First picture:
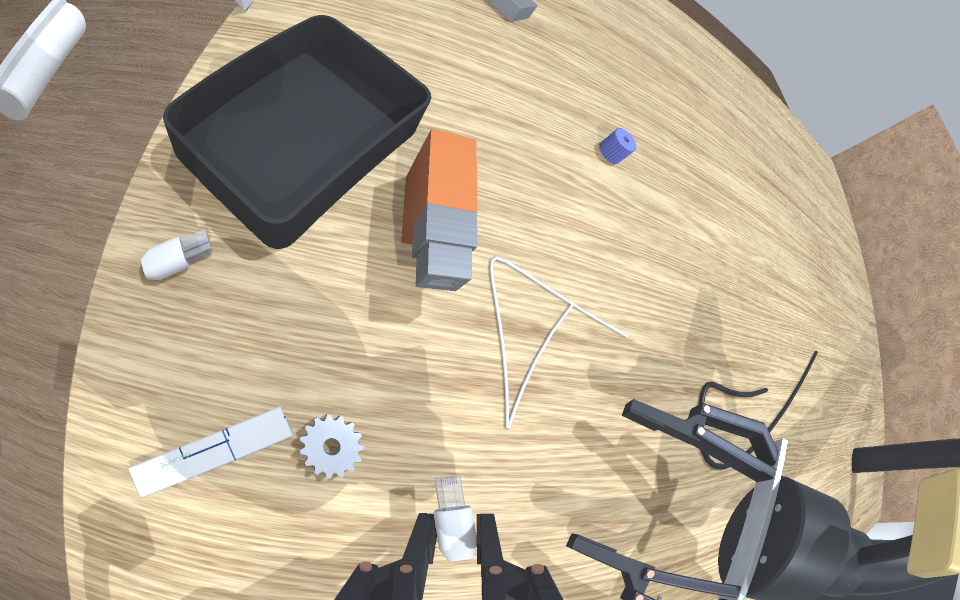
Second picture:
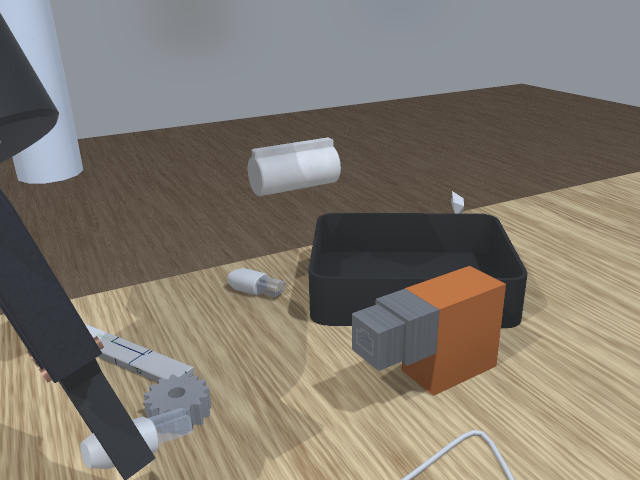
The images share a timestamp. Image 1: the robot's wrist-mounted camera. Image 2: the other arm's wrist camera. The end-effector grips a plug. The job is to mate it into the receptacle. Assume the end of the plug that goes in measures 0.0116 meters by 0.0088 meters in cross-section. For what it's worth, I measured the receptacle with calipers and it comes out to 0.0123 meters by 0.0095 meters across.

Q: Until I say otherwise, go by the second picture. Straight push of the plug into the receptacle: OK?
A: No. Swing the plug's tail end 3 degrees toward the bottom of the picture and 9 degrees further from the camera, pivoting on its tip. Twist it 24 degrees clockwise, as seen from its tail end. Shift the plug 4.0 mm toward the top of the picture and 0.6 mm further from the camera. Then guide it straight in.
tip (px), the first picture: (447, 477)
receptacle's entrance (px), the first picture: (442, 283)
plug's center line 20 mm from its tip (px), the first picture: (454, 518)
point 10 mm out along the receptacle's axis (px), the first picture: (442, 303)
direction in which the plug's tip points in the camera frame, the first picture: [-0.15, -0.92, 0.36]
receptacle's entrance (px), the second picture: (364, 342)
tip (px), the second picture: (185, 421)
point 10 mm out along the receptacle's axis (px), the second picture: (347, 348)
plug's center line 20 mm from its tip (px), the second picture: (137, 437)
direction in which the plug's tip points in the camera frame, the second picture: [0.79, -0.13, 0.60]
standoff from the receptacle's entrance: 91.0 mm
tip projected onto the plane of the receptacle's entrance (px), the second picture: (368, 349)
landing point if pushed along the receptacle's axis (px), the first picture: (447, 285)
